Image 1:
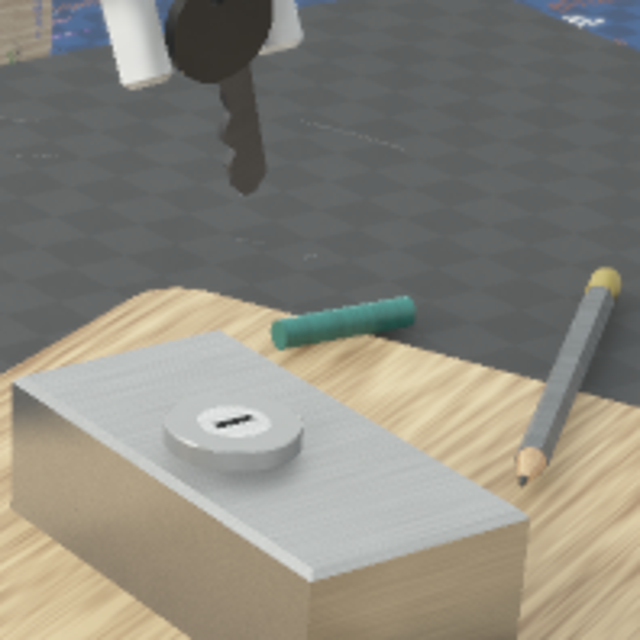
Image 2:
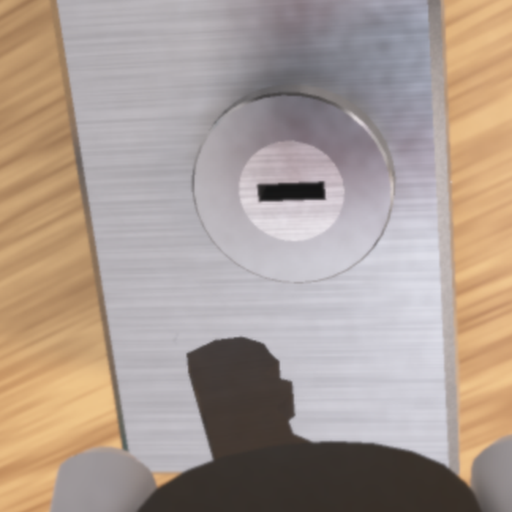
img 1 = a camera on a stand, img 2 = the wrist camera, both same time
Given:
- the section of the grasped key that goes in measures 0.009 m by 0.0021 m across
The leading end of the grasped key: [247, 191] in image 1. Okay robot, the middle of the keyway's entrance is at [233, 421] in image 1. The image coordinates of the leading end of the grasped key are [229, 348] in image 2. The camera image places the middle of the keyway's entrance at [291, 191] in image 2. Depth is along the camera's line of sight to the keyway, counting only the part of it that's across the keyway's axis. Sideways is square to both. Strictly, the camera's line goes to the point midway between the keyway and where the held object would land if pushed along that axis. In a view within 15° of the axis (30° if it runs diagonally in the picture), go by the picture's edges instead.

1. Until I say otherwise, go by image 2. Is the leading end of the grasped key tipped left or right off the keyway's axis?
Left
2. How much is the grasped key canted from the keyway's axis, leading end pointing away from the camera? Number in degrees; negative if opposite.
15
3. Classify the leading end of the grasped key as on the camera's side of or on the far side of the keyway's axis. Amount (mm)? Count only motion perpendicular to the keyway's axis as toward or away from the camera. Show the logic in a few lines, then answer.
Image 2: leading end at [229, 348], keyway at [291, 191]
Image 1: leading end at [247, 191], keyway at [233, 421]
Let g be the gap along the axis, d the offset away from image 2's camera, and s the offset to the right in image 2
s ≈ 0.0 mm
In image 2 it looks 16.8 mm out along the axis: 0.36 g + 0.93 d = 16.8
In image 1 it looks 45.3 mm out along the axis: 0.91 g + 0.41 d - 0.08 s = 45.3
Solving: g = 50.4 mm, d = -1.5 mm
Answer: Camera's side, 1.5 mm
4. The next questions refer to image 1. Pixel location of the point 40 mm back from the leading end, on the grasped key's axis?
[219, 22]
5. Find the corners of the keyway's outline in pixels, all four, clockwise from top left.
[211, 424], [249, 414], [256, 419], [218, 429]
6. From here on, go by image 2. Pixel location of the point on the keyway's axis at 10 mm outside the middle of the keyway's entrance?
[281, 216]
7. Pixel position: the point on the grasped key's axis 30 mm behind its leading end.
[281, 472]
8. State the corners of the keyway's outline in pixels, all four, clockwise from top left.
[256, 183], [324, 181], [326, 199], [258, 202]
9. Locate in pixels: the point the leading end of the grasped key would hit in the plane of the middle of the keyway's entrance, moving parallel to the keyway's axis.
[295, 181]
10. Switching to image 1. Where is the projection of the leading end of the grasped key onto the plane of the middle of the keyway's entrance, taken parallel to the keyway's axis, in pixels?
[235, 424]
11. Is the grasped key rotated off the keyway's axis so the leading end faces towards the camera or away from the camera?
Away
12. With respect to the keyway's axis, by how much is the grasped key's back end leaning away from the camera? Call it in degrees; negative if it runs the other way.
-18
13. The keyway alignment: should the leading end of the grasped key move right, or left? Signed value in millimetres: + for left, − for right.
0.3
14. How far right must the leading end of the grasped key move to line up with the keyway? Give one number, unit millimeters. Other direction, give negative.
-0.3
